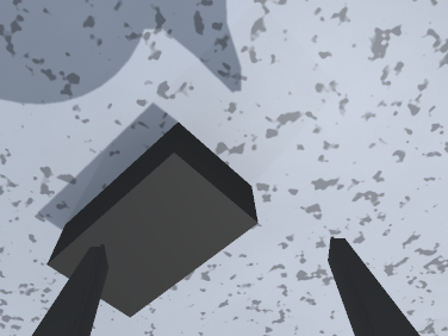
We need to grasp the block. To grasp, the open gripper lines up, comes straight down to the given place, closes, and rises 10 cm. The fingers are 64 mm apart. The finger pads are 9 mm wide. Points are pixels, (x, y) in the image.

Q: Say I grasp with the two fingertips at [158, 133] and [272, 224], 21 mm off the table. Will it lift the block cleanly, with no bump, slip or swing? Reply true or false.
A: true
